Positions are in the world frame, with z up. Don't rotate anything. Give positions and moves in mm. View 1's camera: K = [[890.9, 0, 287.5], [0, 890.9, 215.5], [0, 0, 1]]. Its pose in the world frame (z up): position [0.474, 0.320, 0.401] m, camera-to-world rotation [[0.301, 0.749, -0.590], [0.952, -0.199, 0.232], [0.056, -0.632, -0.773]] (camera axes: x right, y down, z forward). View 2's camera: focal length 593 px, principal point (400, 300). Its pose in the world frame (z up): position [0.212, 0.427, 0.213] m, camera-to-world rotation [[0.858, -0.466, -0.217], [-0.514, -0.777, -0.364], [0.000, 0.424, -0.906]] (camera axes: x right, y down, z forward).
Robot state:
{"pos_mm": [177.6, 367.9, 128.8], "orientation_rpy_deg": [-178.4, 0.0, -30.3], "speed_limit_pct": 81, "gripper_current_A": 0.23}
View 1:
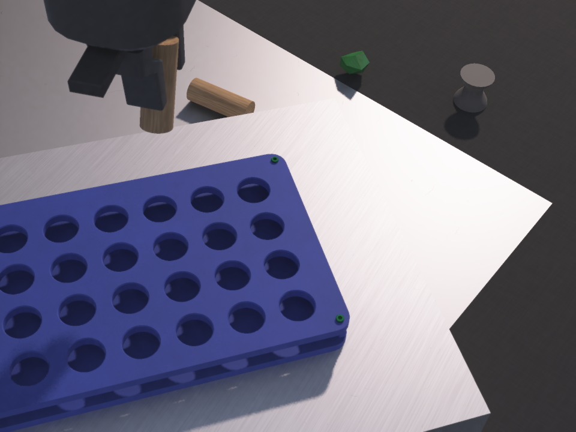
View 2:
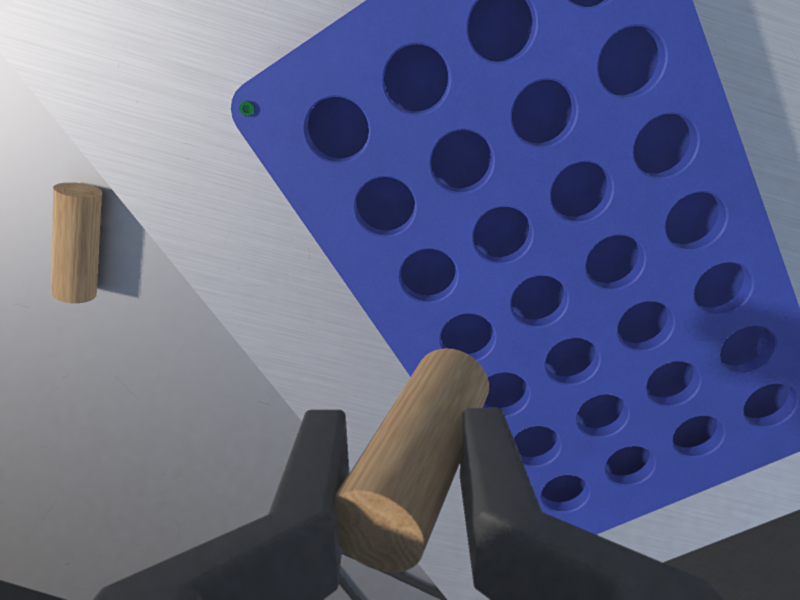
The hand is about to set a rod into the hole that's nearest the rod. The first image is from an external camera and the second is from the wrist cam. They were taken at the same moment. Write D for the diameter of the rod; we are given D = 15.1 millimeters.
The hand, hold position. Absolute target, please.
[177.6, 367.9, 128.8]
